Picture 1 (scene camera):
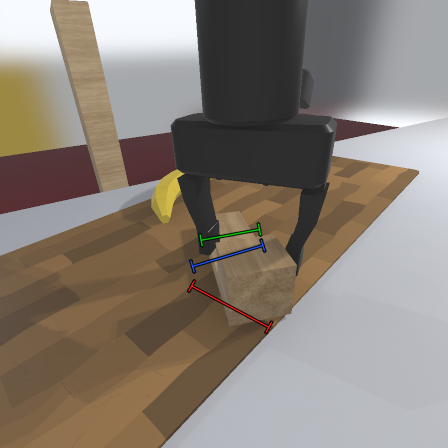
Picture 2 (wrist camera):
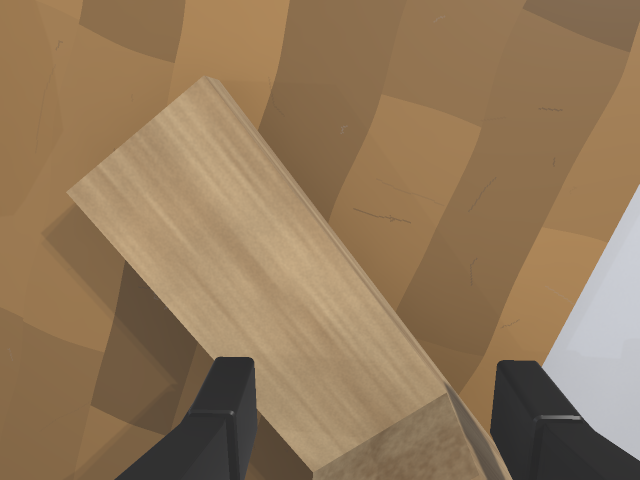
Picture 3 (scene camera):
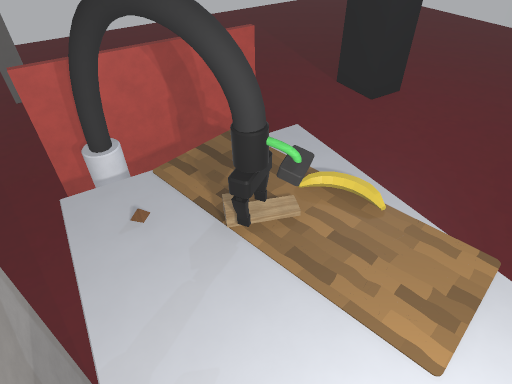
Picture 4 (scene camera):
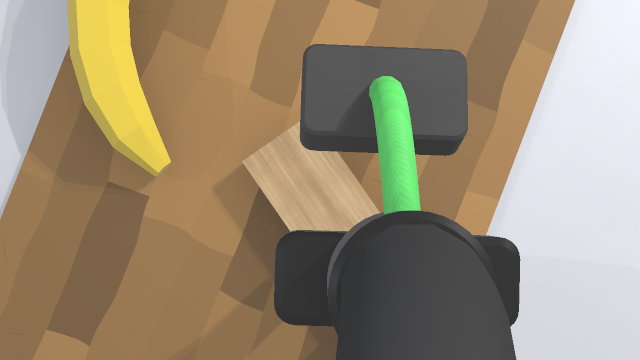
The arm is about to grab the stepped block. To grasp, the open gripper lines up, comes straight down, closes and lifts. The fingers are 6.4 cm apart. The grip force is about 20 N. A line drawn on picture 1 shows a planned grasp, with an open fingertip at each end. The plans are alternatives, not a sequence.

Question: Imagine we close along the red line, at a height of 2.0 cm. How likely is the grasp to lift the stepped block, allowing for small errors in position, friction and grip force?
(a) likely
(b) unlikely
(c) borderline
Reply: b

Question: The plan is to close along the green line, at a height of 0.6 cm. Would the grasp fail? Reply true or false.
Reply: false
